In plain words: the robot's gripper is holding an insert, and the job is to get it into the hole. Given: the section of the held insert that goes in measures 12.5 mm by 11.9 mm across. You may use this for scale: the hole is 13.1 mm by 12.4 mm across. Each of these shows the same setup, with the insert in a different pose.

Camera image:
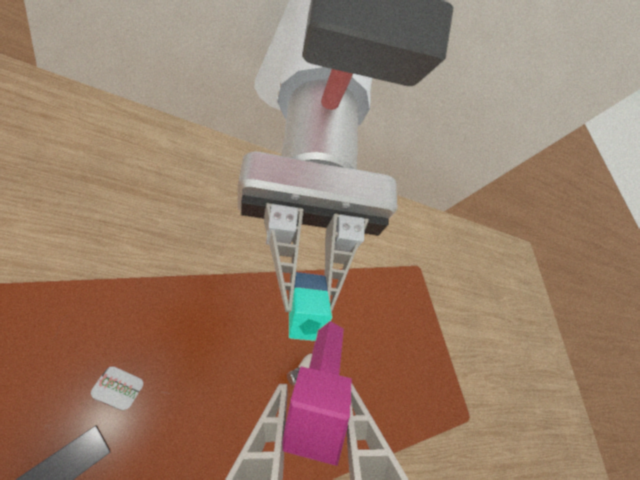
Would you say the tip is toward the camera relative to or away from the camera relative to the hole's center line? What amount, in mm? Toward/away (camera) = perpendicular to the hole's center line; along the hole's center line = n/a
Toward, 19 mm
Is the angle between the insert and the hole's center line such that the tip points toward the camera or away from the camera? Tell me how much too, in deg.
Away, 19 degrees
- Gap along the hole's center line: 24 mm

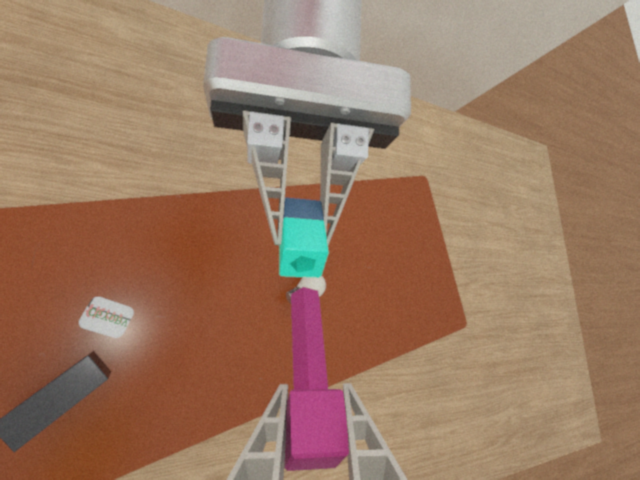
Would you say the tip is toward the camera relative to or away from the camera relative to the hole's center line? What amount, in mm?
0 mm
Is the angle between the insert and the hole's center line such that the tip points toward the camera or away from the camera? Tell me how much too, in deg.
0 degrees
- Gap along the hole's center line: 18 mm

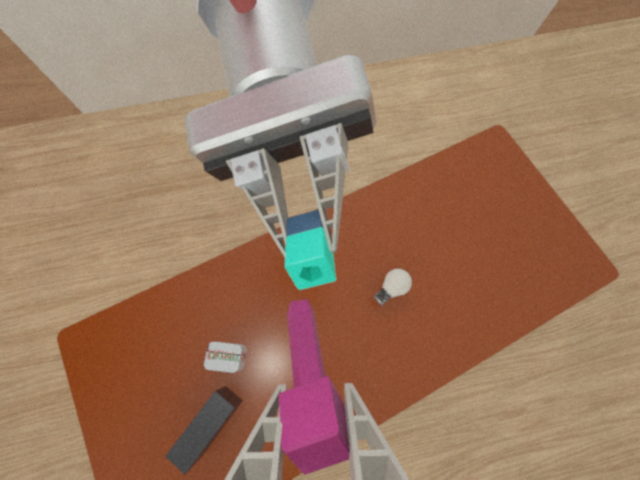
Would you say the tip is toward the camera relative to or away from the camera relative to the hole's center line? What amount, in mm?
Away, 1 mm
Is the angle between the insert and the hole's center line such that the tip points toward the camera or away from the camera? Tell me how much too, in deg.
Away, 10 degrees
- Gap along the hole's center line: 21 mm

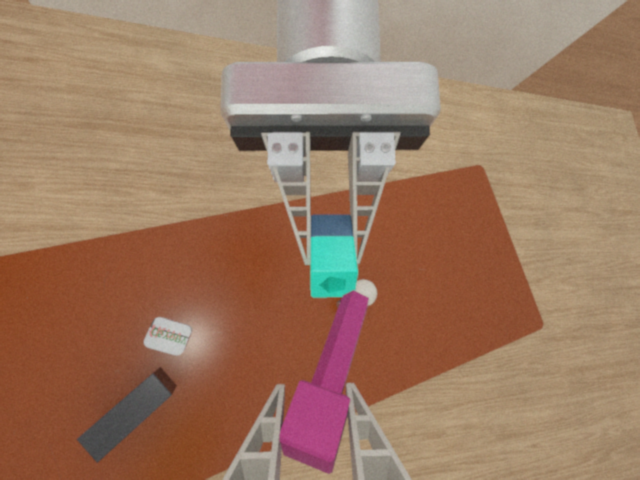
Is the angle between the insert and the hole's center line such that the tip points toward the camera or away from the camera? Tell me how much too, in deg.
Away, 3 degrees
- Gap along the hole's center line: 8 mm

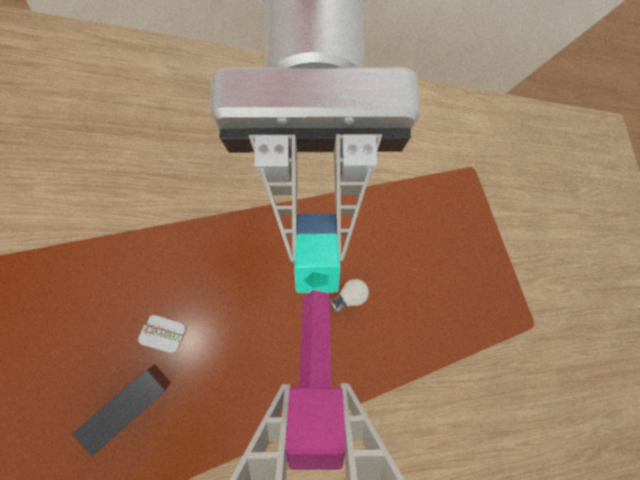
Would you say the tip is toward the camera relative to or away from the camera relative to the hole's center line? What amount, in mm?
Toward, 2 mm
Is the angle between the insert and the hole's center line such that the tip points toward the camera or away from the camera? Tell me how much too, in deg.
Away, 3 degrees
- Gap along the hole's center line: 12 mm

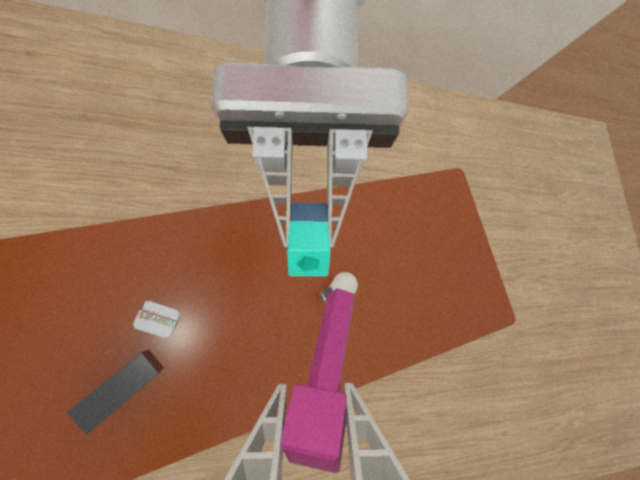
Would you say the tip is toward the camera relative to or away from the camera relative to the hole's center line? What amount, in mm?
Toward, 8 mm
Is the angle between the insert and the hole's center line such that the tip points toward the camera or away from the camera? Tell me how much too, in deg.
0 degrees
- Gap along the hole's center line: 26 mm

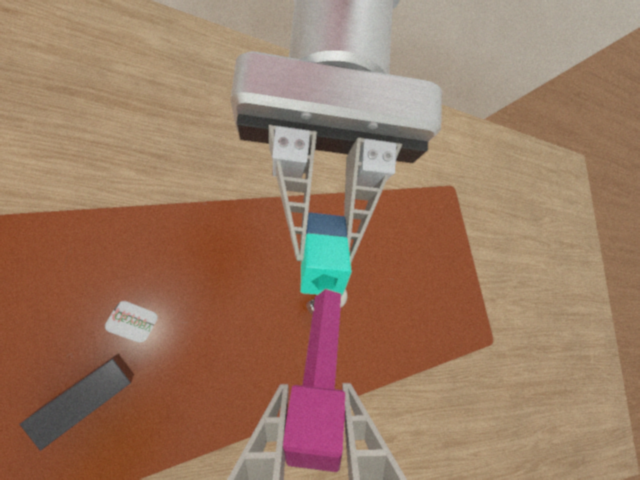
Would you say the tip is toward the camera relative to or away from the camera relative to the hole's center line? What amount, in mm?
Toward, 1 mm
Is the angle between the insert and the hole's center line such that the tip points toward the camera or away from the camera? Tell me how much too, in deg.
Away, 3 degrees
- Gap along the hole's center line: 9 mm

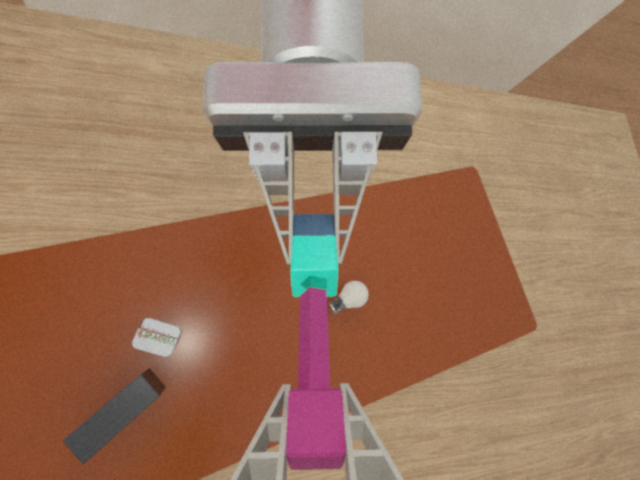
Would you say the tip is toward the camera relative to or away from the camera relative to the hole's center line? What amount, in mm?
0 mm
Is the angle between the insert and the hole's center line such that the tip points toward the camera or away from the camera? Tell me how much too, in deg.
0 degrees
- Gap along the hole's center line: 6 mm
